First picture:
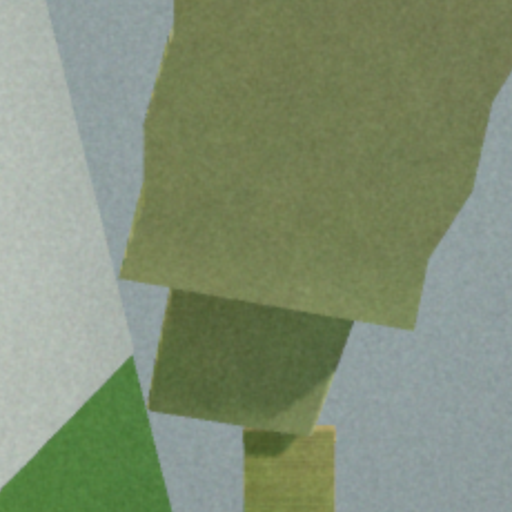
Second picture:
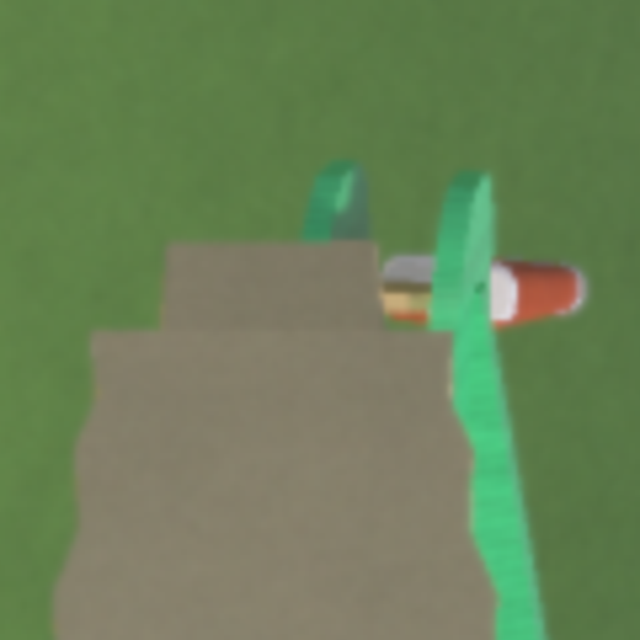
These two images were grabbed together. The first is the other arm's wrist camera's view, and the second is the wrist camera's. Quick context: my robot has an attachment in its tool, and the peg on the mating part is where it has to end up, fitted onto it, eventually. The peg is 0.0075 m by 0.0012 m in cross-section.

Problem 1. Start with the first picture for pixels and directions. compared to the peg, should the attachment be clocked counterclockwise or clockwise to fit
clockwise

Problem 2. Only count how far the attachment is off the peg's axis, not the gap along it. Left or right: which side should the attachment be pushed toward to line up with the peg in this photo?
right

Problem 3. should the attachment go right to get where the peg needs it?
yes

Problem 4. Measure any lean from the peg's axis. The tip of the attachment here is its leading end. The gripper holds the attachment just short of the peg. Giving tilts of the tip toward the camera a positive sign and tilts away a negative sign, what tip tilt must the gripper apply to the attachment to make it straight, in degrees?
+28°

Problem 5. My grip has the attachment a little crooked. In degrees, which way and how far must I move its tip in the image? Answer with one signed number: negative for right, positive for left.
-12°

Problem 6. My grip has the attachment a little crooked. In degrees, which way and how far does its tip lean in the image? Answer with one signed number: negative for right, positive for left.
12°
